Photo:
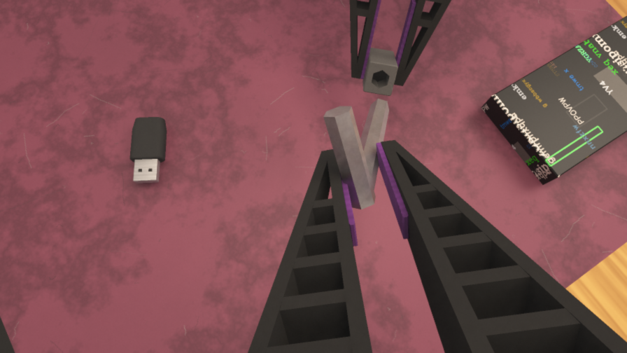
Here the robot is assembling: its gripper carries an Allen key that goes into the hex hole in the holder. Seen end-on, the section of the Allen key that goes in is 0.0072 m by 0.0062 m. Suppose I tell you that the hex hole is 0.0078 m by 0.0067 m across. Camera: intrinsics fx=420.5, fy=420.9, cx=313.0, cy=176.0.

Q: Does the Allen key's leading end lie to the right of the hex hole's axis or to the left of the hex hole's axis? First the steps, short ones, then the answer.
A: Tip at (380, 107), hex hole at (380, 79)
Gap along the axis ≈ 19.5 mm
Pushed straight in, it lands at (377, 89)
Its miss has a component of 4.1 px to the left
Scale that way ≈ 2.45 px/mm
Offset = 4.1 / 2.45 = 1.7 mm
Answer: left

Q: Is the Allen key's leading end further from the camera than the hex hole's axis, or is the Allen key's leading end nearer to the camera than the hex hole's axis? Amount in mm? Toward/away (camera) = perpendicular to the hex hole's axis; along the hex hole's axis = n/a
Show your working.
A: Tip at (380, 107), hex hole at (380, 79)
Gap along the axis ≈ 19.5 mm
Pushed straight in, it lands at (377, 89)
Its miss has a component of 10.0 px further from the camera
Scale that way ≈ 2.33 px/mm
Offset = 10.0 / 2.33 = 4.3 mm
Answer: further, 4.3 mm

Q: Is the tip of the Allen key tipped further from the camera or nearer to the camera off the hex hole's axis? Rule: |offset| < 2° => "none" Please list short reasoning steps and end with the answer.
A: Tip at (380, 107)
50 mm back along its center line: (364, 168)
If it were straight, that would be at (388, 173)
The difference has a component of 7.1 px nearer to the camera
At about 3.14 px/mm, that's 7.1 / 3.14 = 2.3 mm
Its rear end leans asin(2.3 / 50) = 3° that way, so its tip points further from the camera
Answer: further

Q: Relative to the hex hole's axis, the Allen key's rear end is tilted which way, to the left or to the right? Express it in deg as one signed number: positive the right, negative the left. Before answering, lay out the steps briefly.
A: Tip at (380, 107)
50 mm back along its center line: (364, 168)
If it were straight, that would be at (388, 173)
The difference has a component of 23.0 px to the left
At about 3.66 px/mm, that's 23.0 / 3.66 = 6.3 mm
Its rear end leans asin(6.3 / 50) = 7° that way, so its tip points to the right
Answer: -7

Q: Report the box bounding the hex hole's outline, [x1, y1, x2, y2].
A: [371, 70, 389, 87]

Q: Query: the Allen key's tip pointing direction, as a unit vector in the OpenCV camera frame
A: [0.22, -0.48, 0.85]

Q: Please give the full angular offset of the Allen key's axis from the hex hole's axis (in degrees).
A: 8°
